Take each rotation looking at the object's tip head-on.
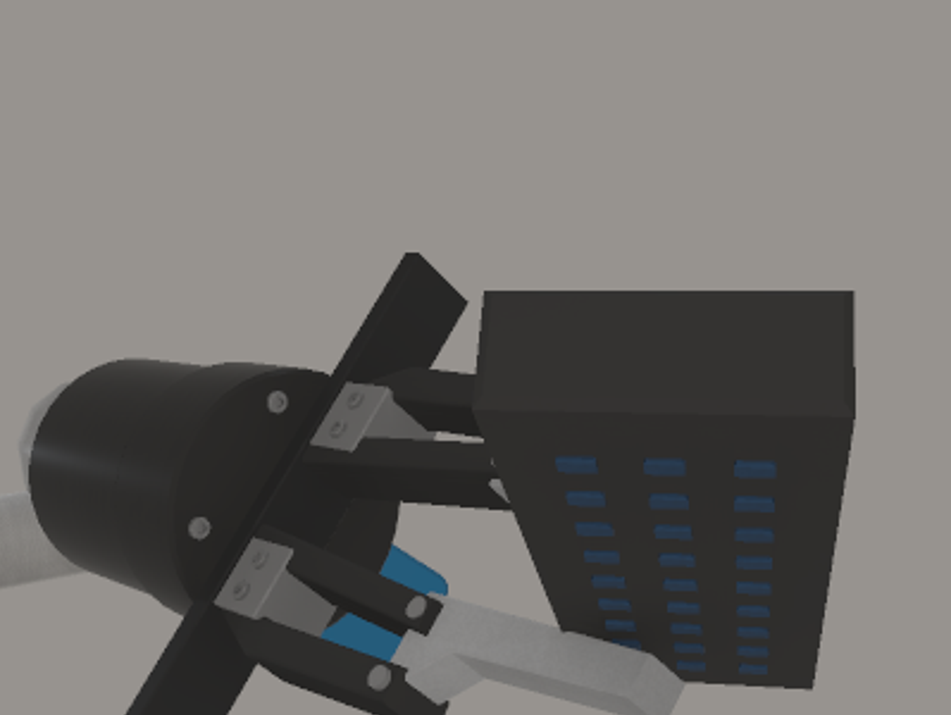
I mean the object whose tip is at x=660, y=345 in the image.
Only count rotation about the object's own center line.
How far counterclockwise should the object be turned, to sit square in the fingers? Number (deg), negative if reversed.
-23
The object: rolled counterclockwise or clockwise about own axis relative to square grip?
Counterclockwise
